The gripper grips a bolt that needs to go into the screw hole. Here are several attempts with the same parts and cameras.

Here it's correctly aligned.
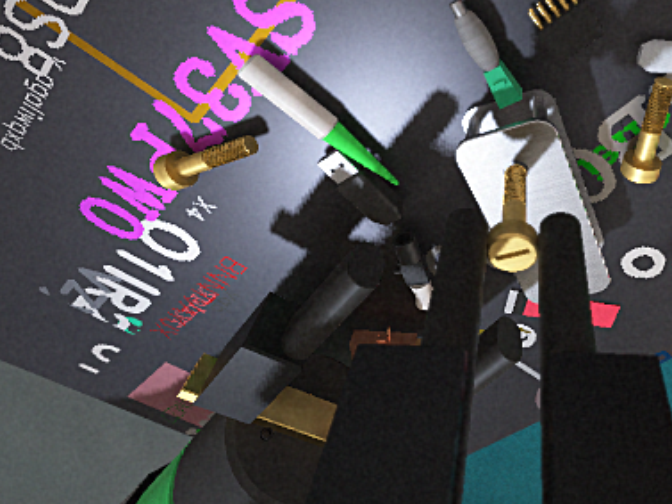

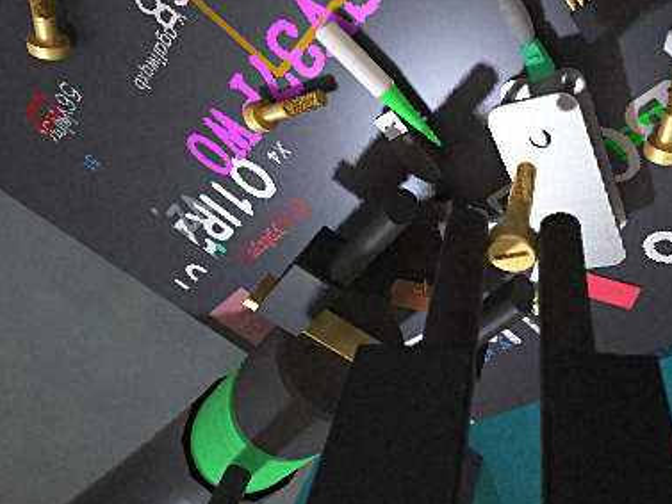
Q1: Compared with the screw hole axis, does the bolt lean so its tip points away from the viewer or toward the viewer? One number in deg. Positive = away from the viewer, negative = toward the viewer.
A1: -2.0
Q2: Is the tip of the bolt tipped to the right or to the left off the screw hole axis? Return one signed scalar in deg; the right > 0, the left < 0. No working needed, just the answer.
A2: -4.8
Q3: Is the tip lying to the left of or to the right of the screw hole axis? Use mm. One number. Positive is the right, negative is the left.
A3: -1.5
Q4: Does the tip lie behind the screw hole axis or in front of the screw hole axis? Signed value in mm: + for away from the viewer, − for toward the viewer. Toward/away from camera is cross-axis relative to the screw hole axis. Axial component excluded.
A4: -1.1

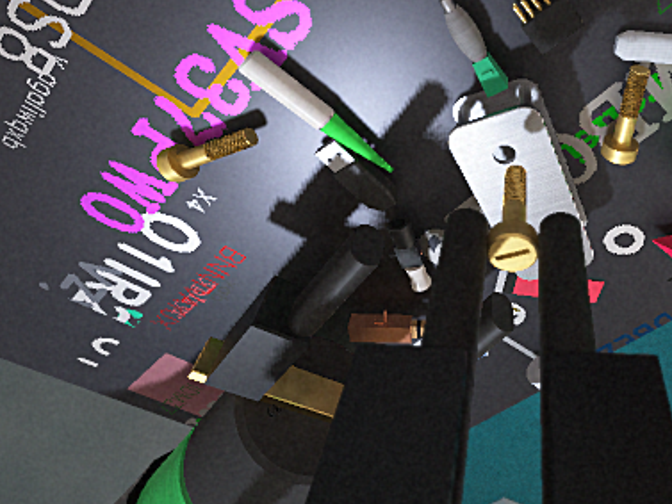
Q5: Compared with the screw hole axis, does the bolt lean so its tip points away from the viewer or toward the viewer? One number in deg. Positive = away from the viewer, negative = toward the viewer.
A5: 0.8
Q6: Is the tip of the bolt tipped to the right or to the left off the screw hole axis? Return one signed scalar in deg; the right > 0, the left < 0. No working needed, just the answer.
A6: 2.5
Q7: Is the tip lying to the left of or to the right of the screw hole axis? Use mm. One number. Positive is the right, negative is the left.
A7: 4.0
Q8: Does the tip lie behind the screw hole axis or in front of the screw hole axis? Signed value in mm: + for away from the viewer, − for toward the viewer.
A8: -3.0

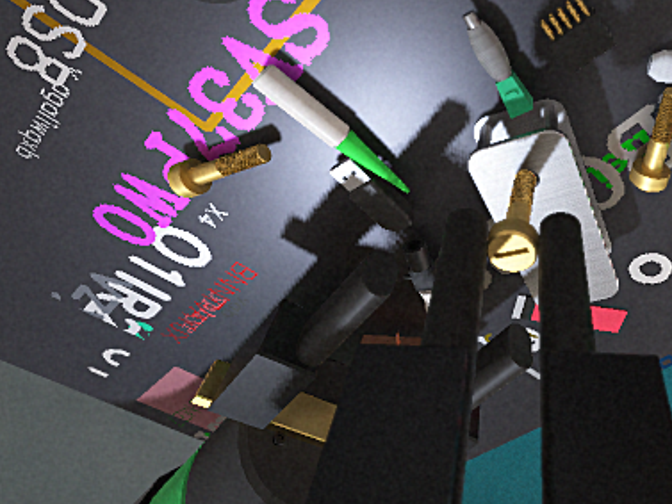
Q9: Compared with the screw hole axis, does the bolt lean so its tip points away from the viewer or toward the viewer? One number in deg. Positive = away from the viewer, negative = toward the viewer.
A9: 4.1
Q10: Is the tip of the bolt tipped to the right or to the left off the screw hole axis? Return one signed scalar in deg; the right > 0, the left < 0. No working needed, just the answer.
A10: 5.1
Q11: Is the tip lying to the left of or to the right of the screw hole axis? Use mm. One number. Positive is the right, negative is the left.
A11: -0.8
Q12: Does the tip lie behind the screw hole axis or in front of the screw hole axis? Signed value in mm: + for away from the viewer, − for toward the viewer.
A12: -1.5

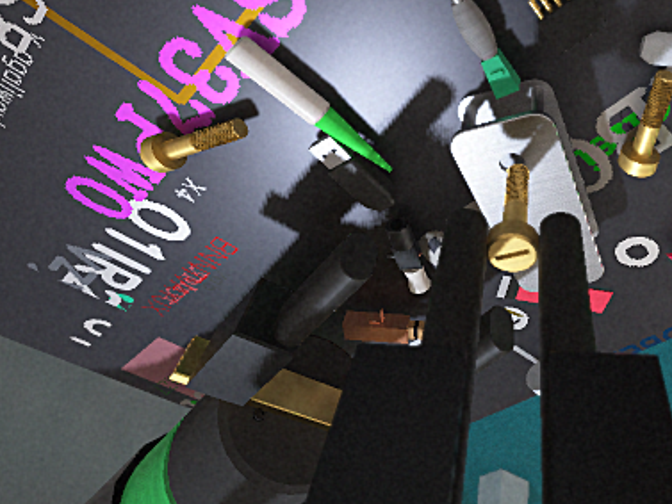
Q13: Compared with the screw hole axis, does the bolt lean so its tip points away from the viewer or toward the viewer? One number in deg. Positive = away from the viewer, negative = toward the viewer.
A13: 2.6
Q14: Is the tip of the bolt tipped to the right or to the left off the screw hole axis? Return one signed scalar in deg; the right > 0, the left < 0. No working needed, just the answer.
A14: 1.2
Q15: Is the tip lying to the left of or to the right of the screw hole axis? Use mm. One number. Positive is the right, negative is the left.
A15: 2.3
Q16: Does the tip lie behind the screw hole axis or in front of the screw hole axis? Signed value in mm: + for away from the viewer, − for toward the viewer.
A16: 3.5

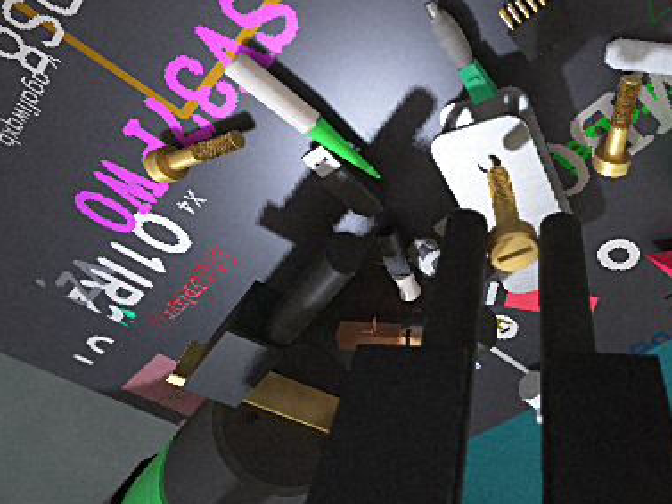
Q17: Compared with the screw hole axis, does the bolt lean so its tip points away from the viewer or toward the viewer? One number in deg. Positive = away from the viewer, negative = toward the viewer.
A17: 1.4
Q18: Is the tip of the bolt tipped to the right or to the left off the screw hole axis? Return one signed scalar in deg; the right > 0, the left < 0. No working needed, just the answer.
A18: -10.0
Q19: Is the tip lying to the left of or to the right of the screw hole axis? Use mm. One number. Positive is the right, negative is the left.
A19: 3.4
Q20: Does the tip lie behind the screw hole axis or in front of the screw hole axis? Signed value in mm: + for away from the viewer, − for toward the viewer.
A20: -3.1

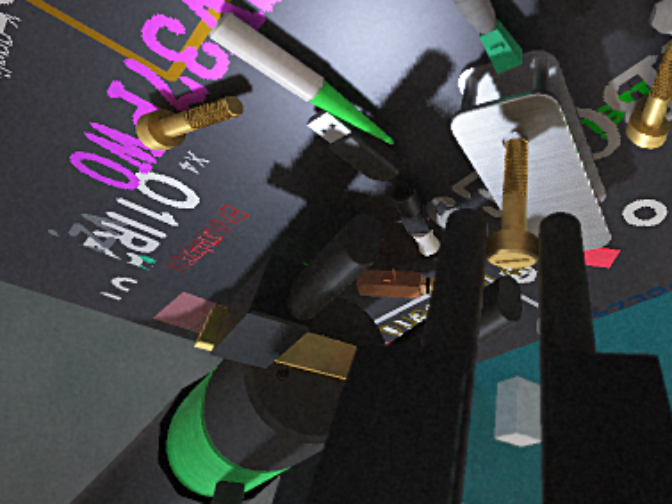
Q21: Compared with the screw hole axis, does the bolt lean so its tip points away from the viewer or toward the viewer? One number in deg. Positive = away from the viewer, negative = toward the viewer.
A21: -13.6
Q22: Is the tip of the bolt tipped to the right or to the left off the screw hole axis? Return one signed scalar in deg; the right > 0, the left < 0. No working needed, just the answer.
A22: -0.1
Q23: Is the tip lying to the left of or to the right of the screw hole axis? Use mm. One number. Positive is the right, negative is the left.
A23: 0.6
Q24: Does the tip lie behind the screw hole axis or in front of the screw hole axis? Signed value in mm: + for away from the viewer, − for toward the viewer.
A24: -1.4

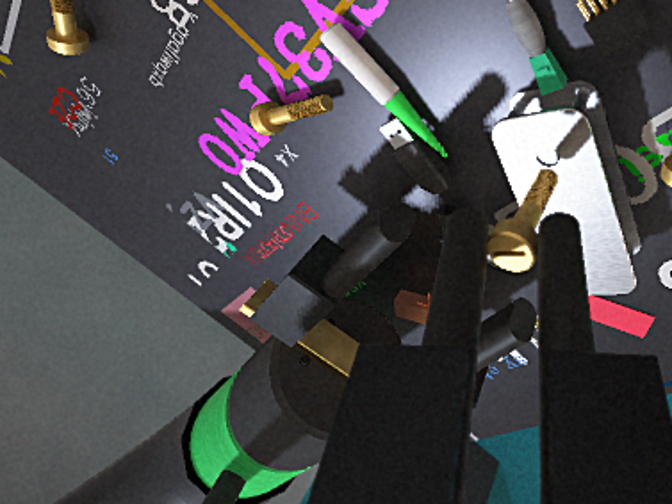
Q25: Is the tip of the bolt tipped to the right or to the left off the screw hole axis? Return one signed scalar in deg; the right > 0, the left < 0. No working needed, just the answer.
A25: 3.1
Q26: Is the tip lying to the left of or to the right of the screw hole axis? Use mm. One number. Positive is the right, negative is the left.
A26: 3.1
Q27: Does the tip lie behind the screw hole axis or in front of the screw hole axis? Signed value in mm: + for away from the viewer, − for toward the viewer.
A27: 1.5
